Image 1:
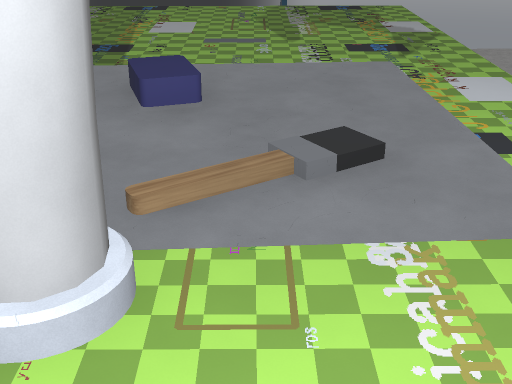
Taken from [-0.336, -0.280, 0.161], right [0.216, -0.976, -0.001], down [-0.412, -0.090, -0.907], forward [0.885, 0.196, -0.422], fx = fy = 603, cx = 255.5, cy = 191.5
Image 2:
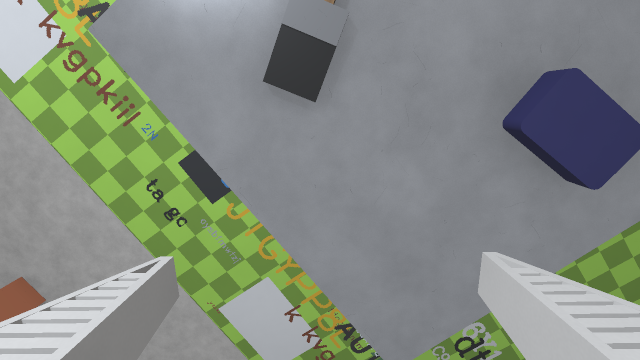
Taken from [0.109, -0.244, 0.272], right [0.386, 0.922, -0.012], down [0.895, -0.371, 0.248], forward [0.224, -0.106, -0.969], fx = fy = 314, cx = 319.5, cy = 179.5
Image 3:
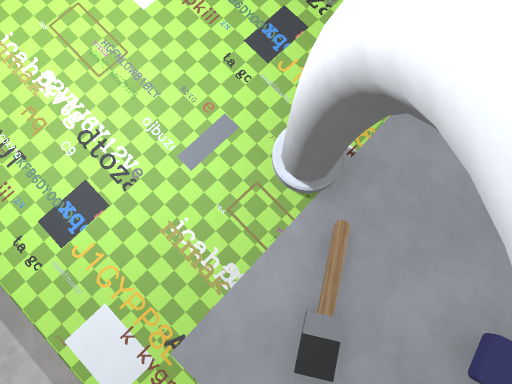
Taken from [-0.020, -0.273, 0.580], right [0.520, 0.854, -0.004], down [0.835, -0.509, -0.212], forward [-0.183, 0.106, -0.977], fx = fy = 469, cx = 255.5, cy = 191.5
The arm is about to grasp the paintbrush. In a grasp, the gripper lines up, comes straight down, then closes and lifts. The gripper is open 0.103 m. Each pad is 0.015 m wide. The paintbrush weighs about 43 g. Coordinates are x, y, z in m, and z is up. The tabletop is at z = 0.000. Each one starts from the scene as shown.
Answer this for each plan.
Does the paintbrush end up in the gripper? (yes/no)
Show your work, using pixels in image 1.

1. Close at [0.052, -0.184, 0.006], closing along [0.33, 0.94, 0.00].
Open fingertips: [183, 139] and [306, 167]
Their height above the table: 0.006 m
Way in: a finger hits the paintbrush at [302, 161].
Answer: no

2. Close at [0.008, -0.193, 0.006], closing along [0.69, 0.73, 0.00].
Open fingertips: [199, 154] and [287, 207]
Their height above the table: 0.006 m
Way in: clear.
The fingers overlap it by 0.006 m from their tips.
Width at the pads: 0.018 m
Once gripped, the pads press on it head-on.
Weight: about 43 g
Center of mass: [282, 162], 0.039 m horizontally from the middle of where it's gripped
The pads can hold that.
Answer: yes

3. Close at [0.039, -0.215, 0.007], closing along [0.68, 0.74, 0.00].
Open fingertips: [240, 139] and [332, 186]
Their height above the table: 0.007 m
Way in: clear.
The fingers overlap it by 0.006 m from their tips.
Width at the pads: 0.044 m
Once gripped, the pads press on it head-on.
Weight: about 43 g
Center of mass: [282, 162], 0.002 m horizontally from the middle of where it's gripped
The pads can hold that.
Answer: yes

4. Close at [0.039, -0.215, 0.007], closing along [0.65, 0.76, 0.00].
Open fingertips: [236, 140] and [334, 186]
Their height above the table: 0.007 m
Way in: clear.
The fingers overlap it by 0.006 m from their tips.
Width at the pads: 0.044 m
Once gripped, the pads press on it head-on.
Weight: about 43 g
Center of mass: [282, 162], 0.002 m horizontally from the middle of where it's gripped
The pads can hold that.
Answer: yes

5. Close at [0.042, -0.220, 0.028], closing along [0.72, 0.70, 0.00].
Open fingertips: [250, 111] and [339, 155]
Their height above the table: 0.028 m
Way in: clear.
Between the pads: nothing. They close 0.015 m short of it.
Answer: no
